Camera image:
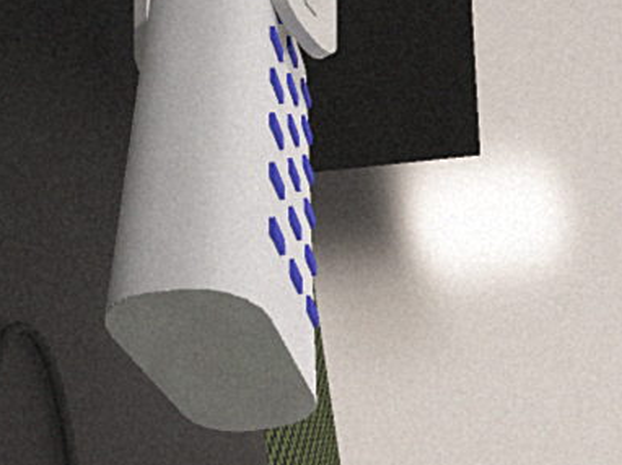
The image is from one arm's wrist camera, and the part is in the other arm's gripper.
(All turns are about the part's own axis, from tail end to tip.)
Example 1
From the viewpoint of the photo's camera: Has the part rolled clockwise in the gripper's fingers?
Yes
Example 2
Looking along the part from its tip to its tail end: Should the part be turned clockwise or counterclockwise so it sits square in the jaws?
Counterclockwise
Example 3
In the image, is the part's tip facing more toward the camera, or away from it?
Toward
